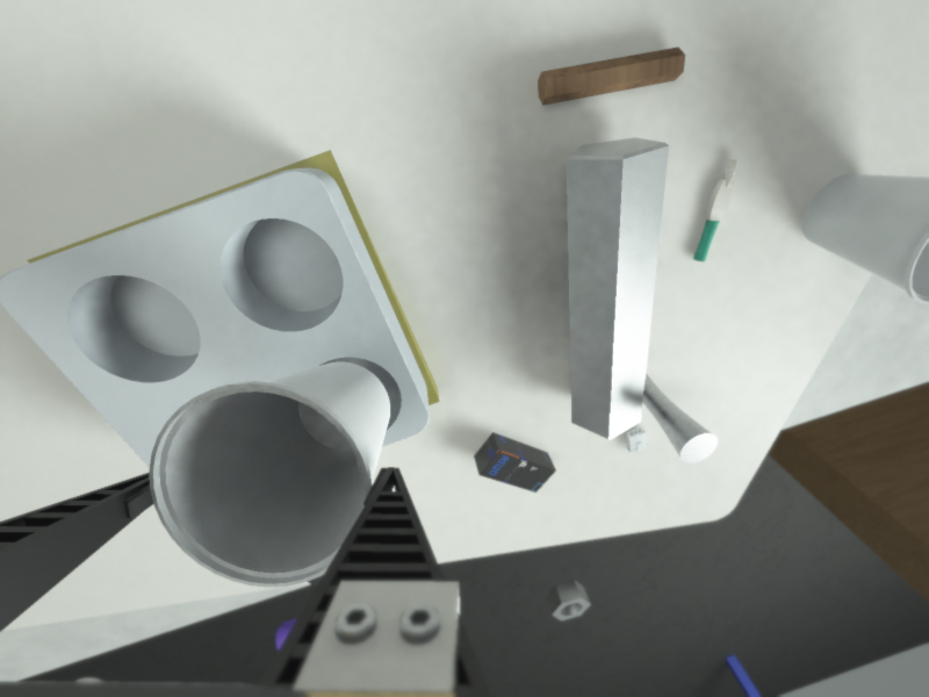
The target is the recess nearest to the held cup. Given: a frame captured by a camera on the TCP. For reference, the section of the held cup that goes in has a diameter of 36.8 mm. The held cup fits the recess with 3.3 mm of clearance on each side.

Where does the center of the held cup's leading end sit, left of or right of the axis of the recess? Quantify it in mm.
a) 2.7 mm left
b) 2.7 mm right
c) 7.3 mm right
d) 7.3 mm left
a

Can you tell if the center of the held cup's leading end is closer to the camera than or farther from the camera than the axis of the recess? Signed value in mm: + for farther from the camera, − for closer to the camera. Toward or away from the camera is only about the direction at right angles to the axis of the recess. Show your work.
Tip at x=343, y=407, recess at x=351, y=401
Gap along the axis ≈ 18.8 mm
Pushed straight in, it lands at x=348, y=384
Its miss has a component of 16.5 px closer to the camera
Scale that way ≈ 2.0 px/mm
Offset = 16.5 / 2.0 = 8.2 mm
Final answer: -8.2

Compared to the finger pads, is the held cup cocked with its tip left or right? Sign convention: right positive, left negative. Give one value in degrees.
0

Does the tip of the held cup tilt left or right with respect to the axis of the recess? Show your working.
Tip at x=343, y=407
50 mm back along its center line: x=285, y=465
If it were straight, that would be at x=321, y=501
The difference has a component of 43.2 px left
At about 3.8 px/mm, that's 43.2 / 3.8 = 11.4 mm
Its rear end leans asin(11.4 / 50) = 13° that way, so its tip points right
Final answer: Right

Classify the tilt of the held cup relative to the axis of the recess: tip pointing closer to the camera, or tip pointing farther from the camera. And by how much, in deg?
Farther, 11°

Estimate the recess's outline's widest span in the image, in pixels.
102 px

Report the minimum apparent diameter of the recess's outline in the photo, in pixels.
84 px

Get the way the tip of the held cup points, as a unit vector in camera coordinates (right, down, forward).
[0.01, -0.19, 0.98]

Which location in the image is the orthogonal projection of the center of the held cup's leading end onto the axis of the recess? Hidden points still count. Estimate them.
x=346, y=426

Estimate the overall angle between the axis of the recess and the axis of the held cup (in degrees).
17°
